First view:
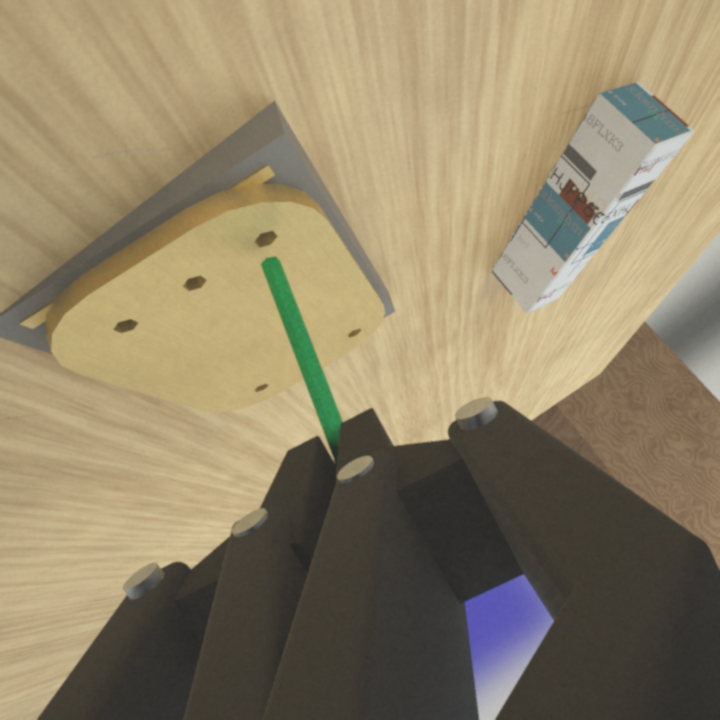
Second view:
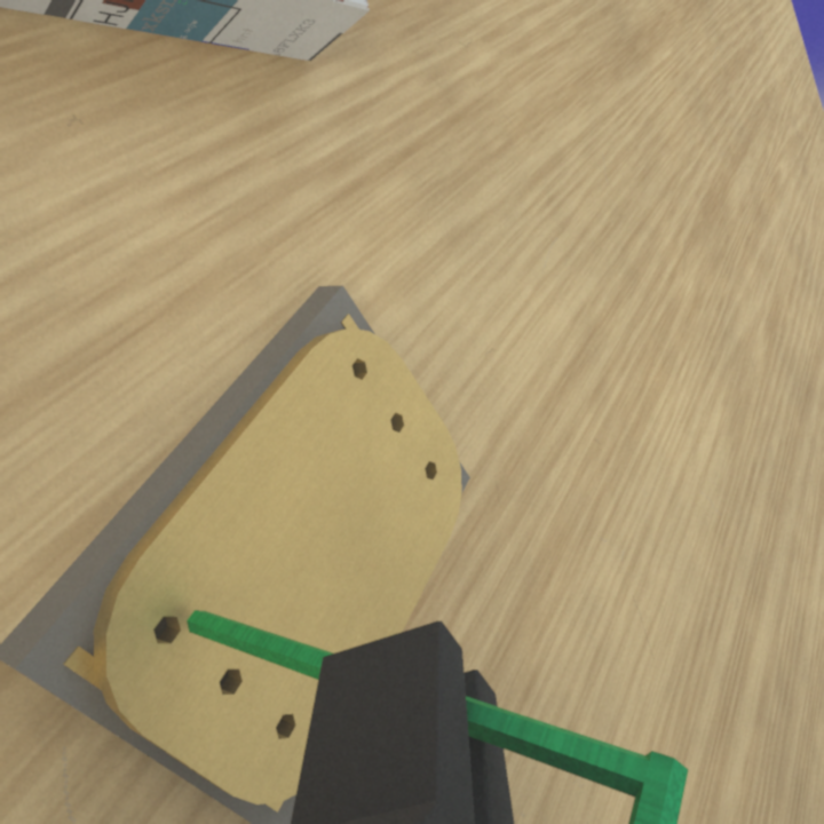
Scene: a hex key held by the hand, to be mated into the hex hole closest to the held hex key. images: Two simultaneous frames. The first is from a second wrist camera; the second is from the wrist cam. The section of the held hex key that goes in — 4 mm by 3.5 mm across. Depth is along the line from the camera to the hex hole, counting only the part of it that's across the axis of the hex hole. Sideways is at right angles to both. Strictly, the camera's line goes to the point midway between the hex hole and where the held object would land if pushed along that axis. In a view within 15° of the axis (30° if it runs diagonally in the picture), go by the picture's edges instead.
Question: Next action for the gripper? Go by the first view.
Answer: Tilt the hex key's back end 5 degrees right, pivoting on its tip. Shift the hex key 1.2 mm right and 3.5 mm towards the camera. Then push it straight in.
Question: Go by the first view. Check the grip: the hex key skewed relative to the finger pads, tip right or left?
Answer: right
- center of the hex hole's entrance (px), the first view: [265, 239]
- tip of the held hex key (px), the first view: [270, 261]
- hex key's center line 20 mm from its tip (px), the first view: [304, 351]
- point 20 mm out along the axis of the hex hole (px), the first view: [309, 325]
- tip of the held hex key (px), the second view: [196, 621]
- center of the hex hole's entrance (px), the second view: [167, 630]
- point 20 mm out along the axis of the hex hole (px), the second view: [240, 653]
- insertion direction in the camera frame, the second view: [-0.75, 0.05, 0.65]
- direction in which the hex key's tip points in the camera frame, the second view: [-0.79, -0.01, 0.61]
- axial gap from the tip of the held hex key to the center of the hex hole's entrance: 2.5 mm
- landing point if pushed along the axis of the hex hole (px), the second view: [187, 618]
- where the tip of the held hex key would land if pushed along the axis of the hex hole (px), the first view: [264, 251]
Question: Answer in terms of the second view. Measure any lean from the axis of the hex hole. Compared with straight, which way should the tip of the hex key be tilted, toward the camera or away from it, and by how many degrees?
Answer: Away from the camera, 5°
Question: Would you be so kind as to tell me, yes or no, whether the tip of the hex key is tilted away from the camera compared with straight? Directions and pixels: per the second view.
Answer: No
